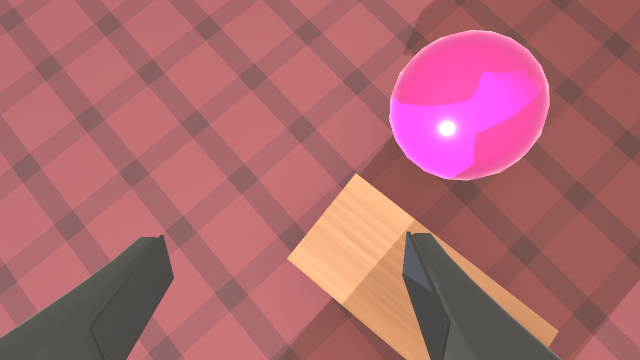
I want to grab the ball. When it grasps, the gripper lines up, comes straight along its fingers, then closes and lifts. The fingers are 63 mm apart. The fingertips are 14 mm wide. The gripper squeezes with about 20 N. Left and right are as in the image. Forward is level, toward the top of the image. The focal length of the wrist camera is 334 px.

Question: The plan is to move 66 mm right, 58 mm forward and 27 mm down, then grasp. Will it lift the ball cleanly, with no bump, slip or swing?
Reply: Yes
